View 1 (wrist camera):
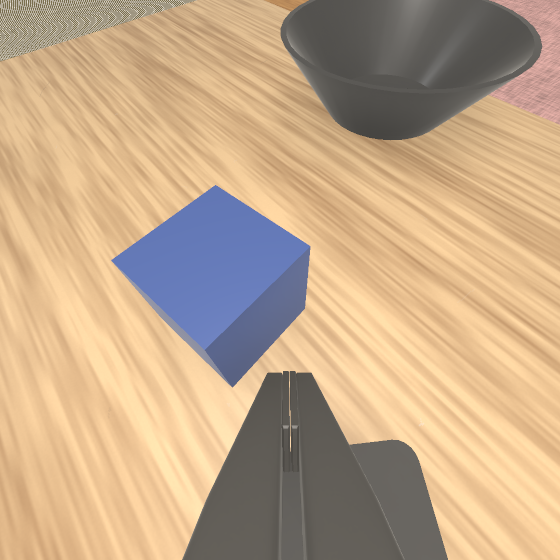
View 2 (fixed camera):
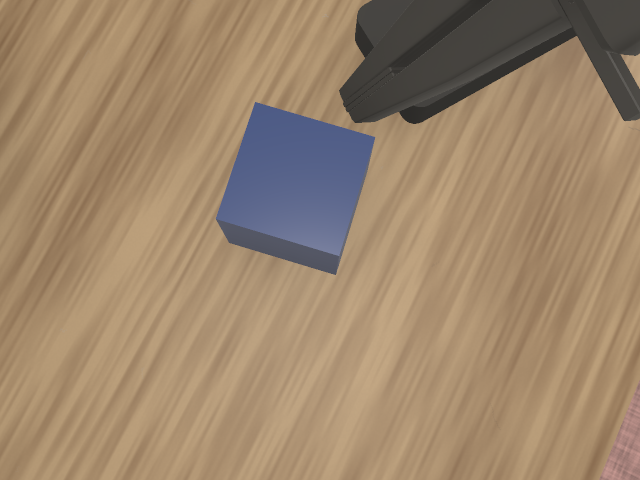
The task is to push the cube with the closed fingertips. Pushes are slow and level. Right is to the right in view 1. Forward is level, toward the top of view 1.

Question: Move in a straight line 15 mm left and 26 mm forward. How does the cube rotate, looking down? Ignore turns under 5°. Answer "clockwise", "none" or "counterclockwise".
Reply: none
